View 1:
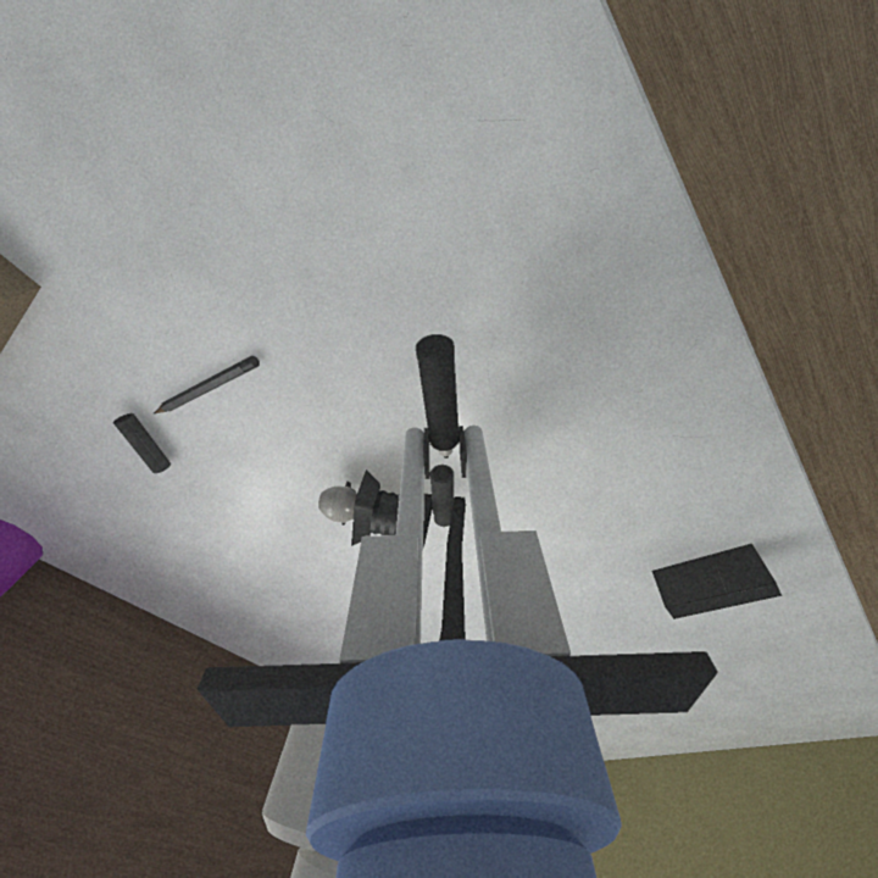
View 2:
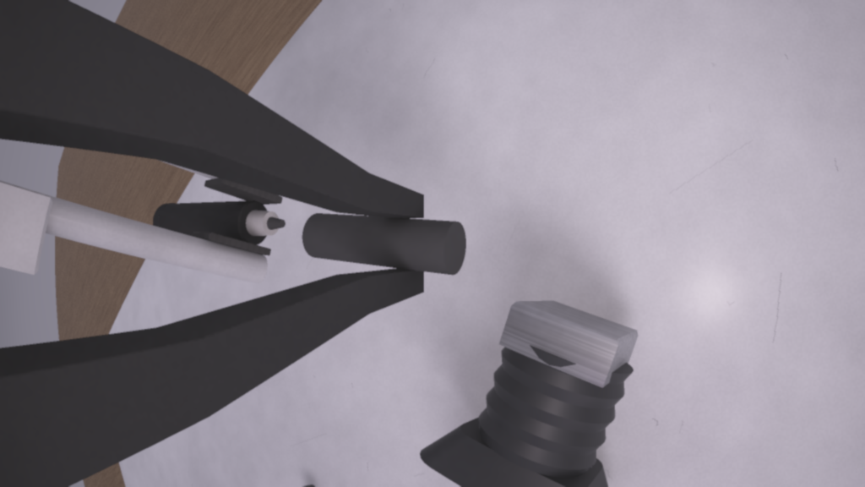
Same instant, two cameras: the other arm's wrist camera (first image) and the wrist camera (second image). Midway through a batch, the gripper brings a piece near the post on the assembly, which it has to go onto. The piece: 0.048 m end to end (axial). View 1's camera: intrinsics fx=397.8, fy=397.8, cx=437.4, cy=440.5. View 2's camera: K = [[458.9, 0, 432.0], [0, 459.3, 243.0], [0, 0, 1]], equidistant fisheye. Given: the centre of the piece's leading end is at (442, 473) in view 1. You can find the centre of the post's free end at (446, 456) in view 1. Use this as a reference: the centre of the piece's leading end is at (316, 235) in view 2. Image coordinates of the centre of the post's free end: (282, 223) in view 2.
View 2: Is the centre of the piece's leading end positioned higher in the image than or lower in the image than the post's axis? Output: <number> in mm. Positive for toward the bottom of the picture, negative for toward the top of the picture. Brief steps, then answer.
Leading end at (316, 235), post at (282, 223)
Gap along the axis ≈ 15.2 mm
Pushed straight on, it lands at (281, 234)
Its miss has a component of 10.5 px toward the bottom of the picture
Scale that way ≈ 3.01 px/mm
Offset = 10.5 / 3.01 = 3.5 mm
Answer: 3.5
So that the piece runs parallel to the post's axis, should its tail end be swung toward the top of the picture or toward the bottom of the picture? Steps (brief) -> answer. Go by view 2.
Leading end at (316, 235)
30 mm back along its center line: (398, 243)
If it were straight, that would be at (400, 238)
The difference has a component of 4.3 px toward the bottom of the picture
At about 3.6 px/mm, that's 4.3 / 3.6 = 1.2 mm
Its tail end leans asin(1.2 / 30) = 2° that way, so its leading end points toward the top of the picture
Answer: up
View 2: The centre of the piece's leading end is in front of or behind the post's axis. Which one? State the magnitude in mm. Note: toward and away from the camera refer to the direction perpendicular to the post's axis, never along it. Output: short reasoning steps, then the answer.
View 2: leading end at (316, 235), post at (282, 223)
View 1: leading end at (442, 473), post at (446, 456)
Let g be the gap along the axis, d the offset away from view 2's camera, and s the offset downward in view 2
s ≈ 3.5 mm
In view 2 it looks 10.8 mm out along the axis: 0.72 g + 0.69 d - 0.01 s = 10.8
In view 1 it looks 9.1 mm out along the axis: 0.63 g - 0.75 d - 0.2 s = 9.1
Solving: g = 15.3 mm, d = -0.2 mm
Answer: in front, 0.2 mm
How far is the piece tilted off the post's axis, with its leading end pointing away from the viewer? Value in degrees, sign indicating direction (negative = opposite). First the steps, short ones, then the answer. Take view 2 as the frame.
Leading end at (316, 235)
30 mm back along its center line: (398, 243)
If it were straight, that would be at (400, 238)
The difference has a component of 1.8 px toward the viewer
At about 1.74 px/mm, that's 1.8 / 1.74 = 1.0 mm
Its tail end leans asin(1.0 / 30) = 2° that way, so its leading end points away from the viewer
Answer: 2
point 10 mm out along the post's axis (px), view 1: (447, 468)
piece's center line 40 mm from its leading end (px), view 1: (443, 511)
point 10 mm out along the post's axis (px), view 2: (305, 224)
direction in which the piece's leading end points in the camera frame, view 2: [-0.89, -0.08, 0.45]
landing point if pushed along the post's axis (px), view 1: (439, 456)
